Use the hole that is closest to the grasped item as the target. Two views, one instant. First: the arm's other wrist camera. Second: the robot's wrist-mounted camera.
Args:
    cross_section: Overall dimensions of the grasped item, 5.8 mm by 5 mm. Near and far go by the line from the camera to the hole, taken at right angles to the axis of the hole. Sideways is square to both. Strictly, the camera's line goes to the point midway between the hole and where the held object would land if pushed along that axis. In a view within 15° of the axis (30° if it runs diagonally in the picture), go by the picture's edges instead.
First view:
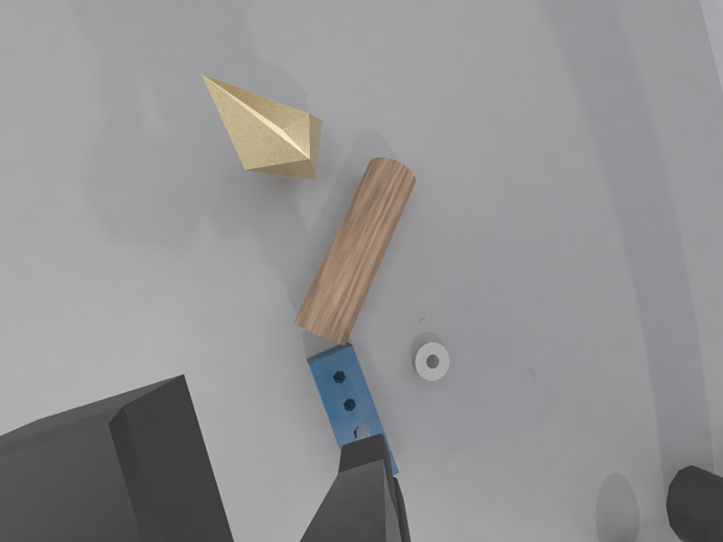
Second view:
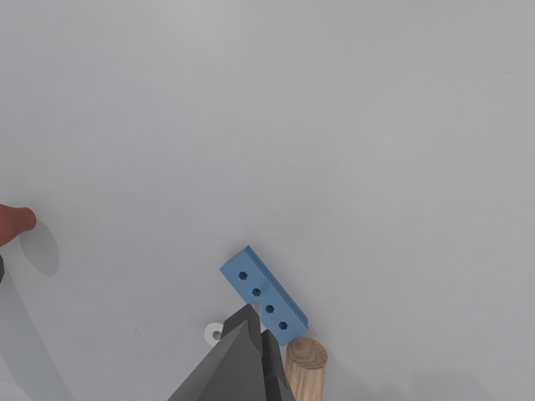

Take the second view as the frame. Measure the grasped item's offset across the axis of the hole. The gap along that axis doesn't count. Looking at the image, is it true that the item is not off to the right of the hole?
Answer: No

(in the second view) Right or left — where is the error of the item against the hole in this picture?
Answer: Right

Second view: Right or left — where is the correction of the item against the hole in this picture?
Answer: Left

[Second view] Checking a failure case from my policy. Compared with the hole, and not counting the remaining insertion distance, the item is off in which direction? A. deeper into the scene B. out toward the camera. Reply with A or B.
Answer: A

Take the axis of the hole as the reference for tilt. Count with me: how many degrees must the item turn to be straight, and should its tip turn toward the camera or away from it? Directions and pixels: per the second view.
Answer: 11 degrees, toward the camera.

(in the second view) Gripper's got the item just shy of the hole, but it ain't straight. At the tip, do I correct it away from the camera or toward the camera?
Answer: Toward

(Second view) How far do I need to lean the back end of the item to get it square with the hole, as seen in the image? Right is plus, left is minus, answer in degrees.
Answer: -5°

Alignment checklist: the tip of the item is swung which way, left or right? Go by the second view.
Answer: left

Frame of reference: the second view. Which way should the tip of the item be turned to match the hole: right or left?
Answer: Right
